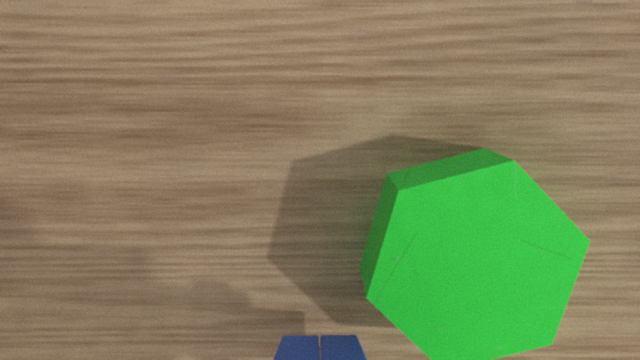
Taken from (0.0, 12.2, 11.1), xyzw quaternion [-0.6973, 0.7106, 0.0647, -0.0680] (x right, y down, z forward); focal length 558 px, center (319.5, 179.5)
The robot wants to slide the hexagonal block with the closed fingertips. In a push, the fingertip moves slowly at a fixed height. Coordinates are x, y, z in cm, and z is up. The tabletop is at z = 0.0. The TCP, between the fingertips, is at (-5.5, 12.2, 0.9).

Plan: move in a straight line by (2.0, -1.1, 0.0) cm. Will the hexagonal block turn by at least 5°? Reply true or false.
true

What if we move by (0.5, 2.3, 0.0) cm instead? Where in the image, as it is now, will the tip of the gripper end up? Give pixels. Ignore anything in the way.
(200, 340)
